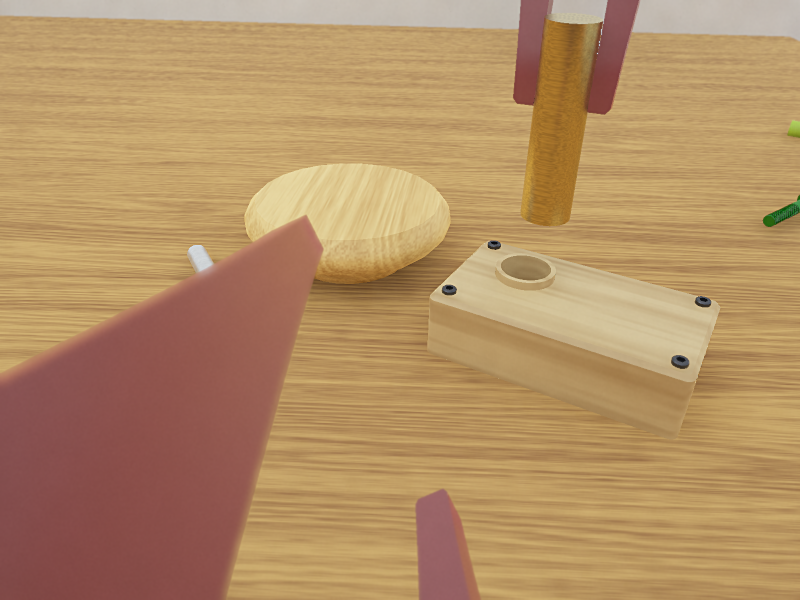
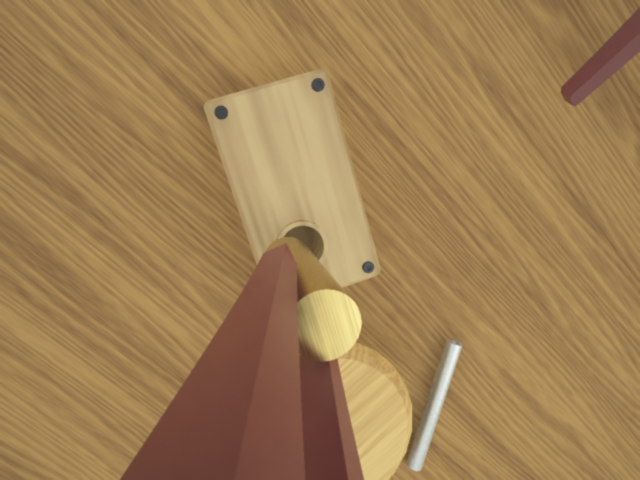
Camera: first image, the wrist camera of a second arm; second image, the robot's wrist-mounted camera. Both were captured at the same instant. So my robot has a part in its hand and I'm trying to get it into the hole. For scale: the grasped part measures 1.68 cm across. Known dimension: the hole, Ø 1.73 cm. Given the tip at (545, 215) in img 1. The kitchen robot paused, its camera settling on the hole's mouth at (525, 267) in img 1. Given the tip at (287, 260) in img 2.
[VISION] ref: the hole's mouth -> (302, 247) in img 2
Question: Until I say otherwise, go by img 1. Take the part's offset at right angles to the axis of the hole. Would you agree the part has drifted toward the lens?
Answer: No
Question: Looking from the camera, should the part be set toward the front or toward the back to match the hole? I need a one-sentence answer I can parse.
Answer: It should be set toward the front.
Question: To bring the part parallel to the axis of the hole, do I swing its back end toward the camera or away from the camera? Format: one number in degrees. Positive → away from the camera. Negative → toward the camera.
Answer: 0
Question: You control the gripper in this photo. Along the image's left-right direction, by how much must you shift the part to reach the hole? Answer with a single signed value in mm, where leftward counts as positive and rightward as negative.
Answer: +4.0 mm
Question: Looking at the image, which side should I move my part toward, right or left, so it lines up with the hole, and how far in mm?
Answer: Left, 4.0 mm
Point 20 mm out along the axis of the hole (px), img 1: (532, 215)
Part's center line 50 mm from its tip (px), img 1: (567, 63)
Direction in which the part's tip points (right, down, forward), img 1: [-0.02, 0.84, 0.54]
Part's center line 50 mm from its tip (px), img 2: (313, 306)
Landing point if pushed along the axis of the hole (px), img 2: (281, 249)
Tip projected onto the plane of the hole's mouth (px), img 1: (538, 259)
